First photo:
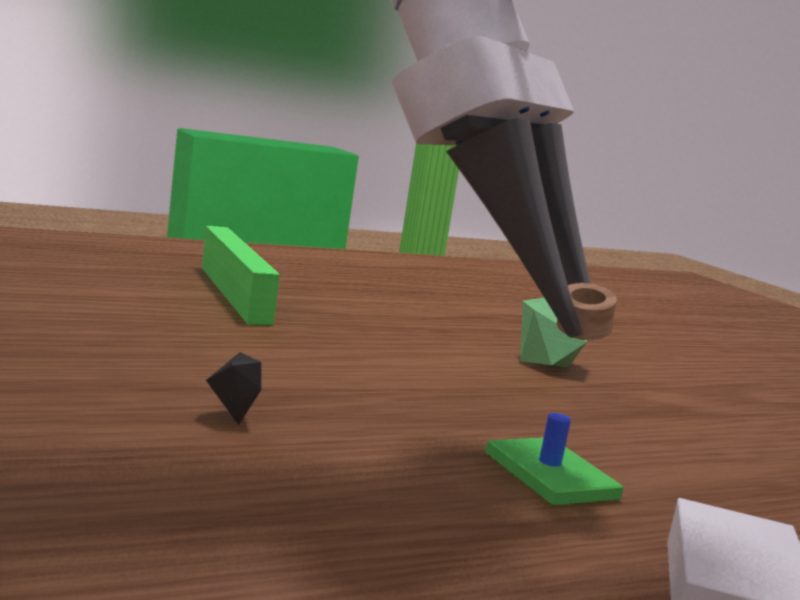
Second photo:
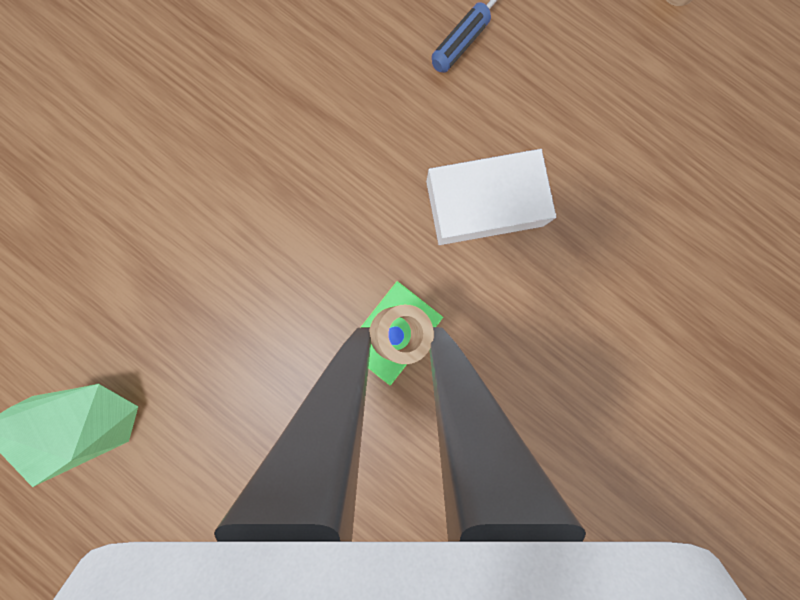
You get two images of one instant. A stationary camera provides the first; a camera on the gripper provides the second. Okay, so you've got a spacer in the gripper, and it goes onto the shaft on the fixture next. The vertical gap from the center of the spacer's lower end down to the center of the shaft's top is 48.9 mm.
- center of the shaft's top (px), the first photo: (559, 417)
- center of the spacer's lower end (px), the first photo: (584, 326)
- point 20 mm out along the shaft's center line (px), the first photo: (567, 379)
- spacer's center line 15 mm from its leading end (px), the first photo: (587, 299)
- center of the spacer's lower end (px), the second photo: (395, 333)
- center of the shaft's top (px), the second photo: (394, 335)
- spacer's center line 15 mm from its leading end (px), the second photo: (404, 334)
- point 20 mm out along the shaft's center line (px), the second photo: (394, 337)
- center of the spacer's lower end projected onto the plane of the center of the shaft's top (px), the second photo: (396, 331)
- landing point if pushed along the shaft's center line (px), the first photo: (564, 419)

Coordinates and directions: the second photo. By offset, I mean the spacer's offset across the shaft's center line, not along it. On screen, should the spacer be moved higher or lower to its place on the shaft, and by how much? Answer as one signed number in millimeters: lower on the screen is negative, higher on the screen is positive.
-2.9 mm

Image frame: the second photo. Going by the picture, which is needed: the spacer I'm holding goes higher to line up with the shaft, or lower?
lower

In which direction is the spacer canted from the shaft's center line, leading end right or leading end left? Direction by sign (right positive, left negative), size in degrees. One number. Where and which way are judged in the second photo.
-17

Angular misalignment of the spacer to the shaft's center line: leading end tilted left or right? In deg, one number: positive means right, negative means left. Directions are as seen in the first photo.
3

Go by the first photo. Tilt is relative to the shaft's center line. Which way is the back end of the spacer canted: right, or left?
It's canted left.
